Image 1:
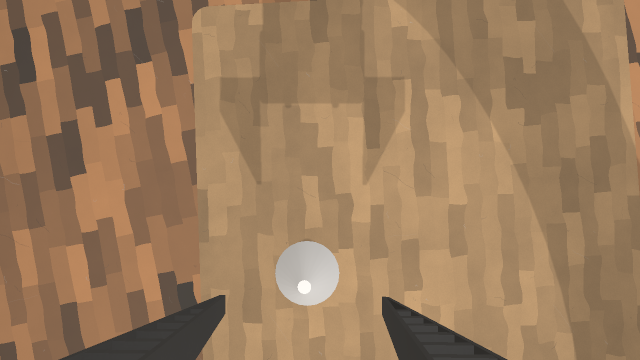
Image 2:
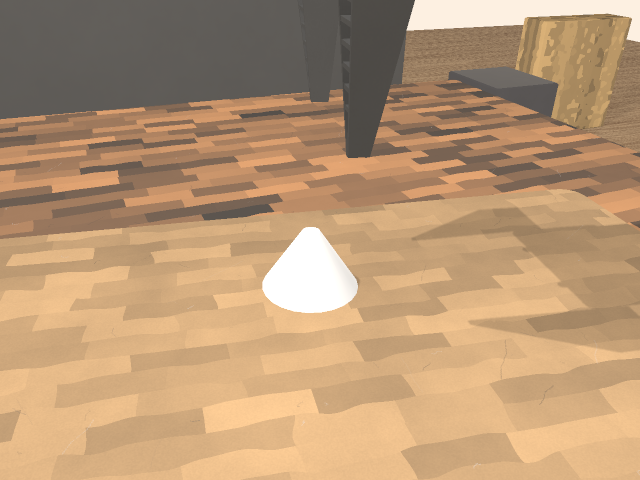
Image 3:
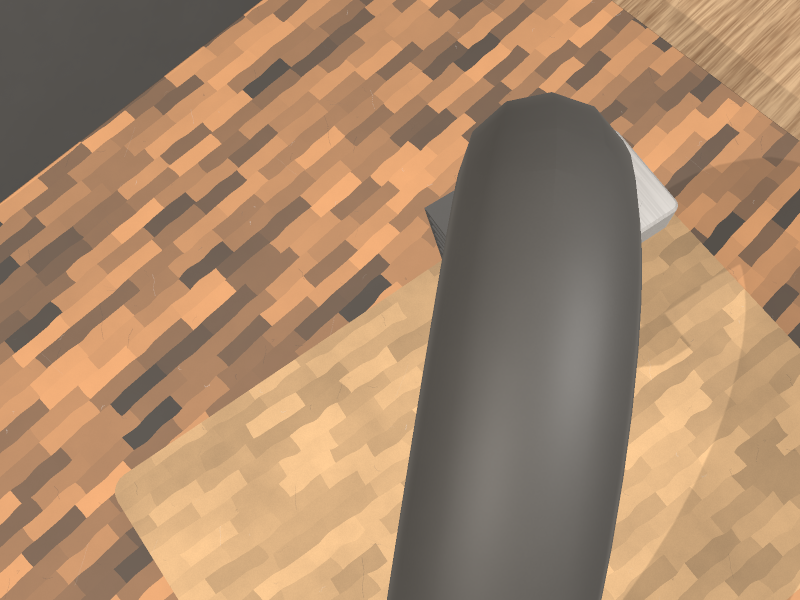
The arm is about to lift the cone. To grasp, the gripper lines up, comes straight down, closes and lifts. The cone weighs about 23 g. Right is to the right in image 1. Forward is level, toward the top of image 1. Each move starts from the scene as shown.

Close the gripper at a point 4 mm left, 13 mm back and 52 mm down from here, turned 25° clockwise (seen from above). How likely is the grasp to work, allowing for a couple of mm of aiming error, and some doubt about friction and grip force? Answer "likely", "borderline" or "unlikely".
unlikely

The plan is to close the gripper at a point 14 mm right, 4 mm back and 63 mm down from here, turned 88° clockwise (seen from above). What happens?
The fingers miss it, and close on air.
